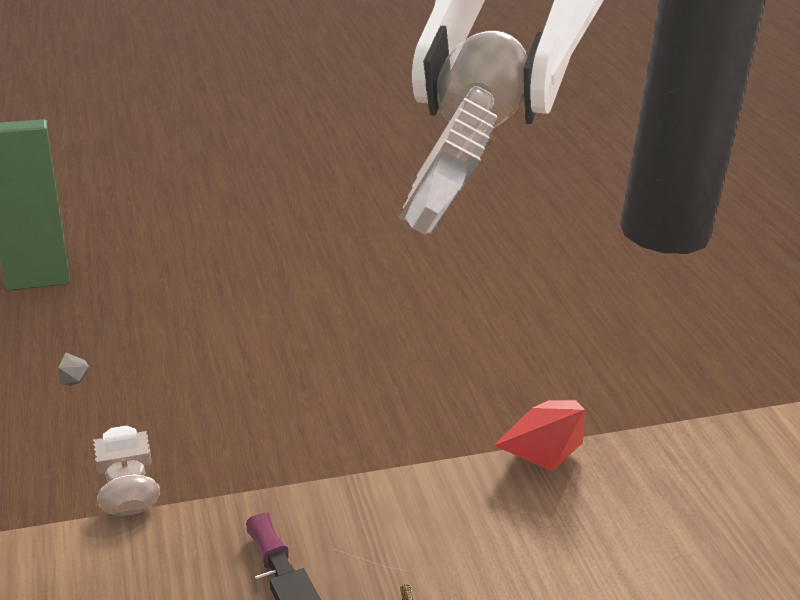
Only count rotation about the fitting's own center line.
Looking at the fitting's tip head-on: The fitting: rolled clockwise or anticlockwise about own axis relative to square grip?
clockwise

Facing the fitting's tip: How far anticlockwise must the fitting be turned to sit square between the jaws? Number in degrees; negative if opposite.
30
